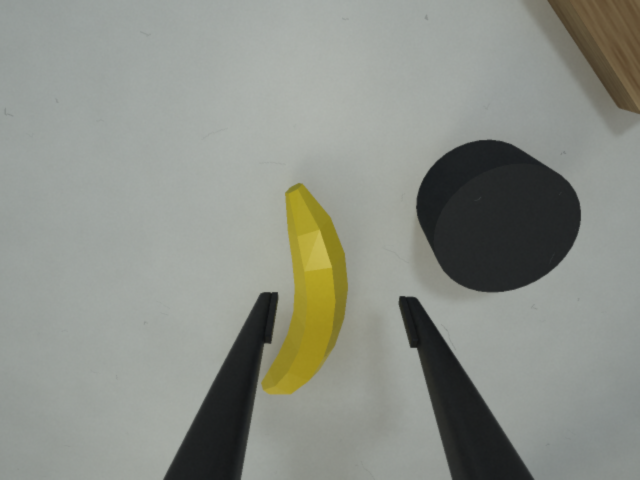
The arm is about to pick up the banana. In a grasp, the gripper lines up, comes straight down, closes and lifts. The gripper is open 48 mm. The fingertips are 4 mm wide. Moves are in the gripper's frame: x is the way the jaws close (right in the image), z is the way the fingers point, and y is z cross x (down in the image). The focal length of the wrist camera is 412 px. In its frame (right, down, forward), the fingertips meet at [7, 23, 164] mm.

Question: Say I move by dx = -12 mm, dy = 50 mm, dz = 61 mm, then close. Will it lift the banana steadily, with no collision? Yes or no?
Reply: Yes

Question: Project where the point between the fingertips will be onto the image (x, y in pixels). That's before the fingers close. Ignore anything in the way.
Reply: [310, 305]
